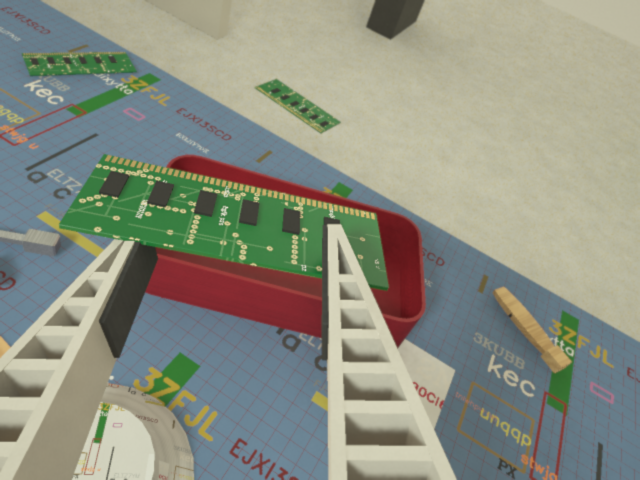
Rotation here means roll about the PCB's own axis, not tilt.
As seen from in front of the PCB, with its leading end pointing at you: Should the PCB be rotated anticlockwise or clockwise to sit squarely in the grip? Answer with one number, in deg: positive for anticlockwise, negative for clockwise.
-15

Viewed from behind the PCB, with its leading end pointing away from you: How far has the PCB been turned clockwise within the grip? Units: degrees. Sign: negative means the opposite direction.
15

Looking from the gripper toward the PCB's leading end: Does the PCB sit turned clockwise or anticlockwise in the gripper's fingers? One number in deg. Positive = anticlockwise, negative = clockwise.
-15

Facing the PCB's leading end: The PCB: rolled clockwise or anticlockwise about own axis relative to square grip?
anticlockwise
